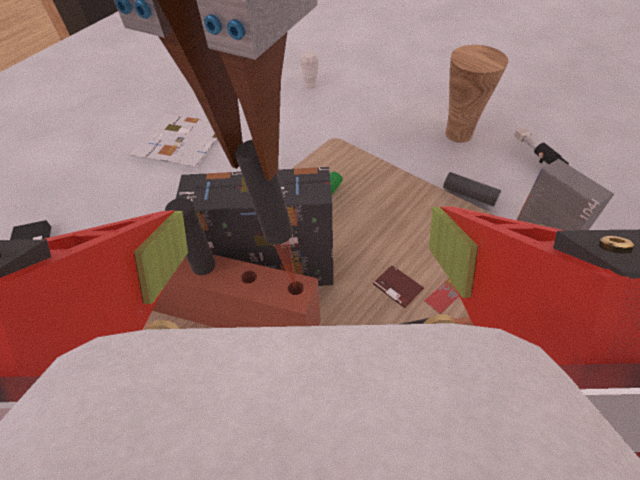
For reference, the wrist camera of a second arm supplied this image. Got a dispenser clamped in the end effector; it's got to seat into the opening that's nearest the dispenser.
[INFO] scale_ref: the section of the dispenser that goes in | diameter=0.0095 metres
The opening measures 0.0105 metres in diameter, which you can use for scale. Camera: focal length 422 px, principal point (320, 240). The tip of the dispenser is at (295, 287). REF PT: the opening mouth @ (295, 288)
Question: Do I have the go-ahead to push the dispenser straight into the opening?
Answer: No. Tilt the dispenser's top 5° right and 3° towards the camera, pivoting on its tip. Then guide it straight in.
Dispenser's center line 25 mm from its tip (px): (287, 263)
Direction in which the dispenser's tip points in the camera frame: [0.14, 0.66, 0.74]
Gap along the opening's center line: 0.7 mm
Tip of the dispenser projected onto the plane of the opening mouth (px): (295, 287)
